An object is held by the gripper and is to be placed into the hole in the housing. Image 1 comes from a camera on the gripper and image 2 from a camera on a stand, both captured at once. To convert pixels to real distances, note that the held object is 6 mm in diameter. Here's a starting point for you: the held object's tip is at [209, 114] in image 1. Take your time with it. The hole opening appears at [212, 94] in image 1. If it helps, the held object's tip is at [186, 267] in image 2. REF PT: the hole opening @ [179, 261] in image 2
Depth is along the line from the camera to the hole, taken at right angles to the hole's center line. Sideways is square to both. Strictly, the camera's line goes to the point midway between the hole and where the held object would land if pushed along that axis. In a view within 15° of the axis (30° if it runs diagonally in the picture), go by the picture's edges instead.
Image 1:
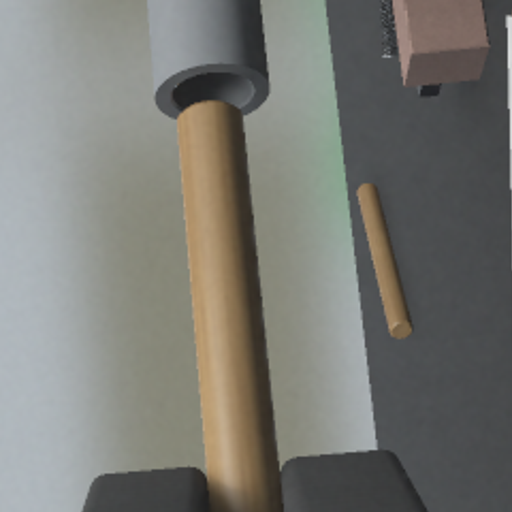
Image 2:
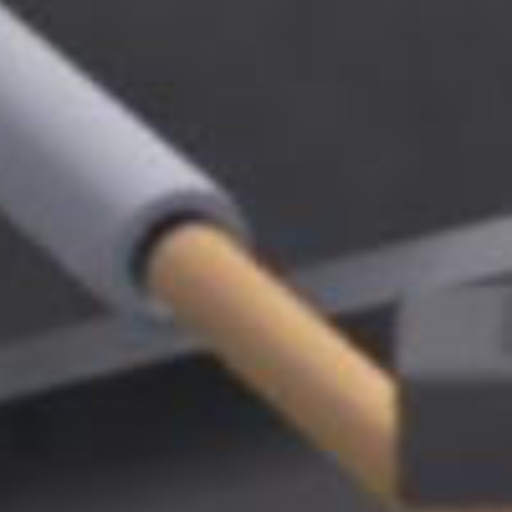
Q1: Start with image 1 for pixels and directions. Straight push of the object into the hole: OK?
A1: Yes. It's lined up and straight, so push it straight in.
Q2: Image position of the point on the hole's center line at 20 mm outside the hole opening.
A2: [231, 298]
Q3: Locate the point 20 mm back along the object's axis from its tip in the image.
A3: [228, 319]
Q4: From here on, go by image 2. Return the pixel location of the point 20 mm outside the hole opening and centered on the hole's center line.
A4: [316, 378]
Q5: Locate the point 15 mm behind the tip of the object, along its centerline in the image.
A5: [287, 355]
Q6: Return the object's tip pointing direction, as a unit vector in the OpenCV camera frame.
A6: [-0.56, -0.46, 0.69]
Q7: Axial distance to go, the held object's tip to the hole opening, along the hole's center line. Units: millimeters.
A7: 1.8 mm
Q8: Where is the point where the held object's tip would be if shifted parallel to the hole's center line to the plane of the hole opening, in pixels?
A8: [174, 256]
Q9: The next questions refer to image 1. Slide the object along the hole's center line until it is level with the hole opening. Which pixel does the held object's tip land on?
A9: [207, 97]
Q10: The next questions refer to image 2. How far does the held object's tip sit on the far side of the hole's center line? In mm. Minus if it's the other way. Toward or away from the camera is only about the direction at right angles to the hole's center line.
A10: -0.5
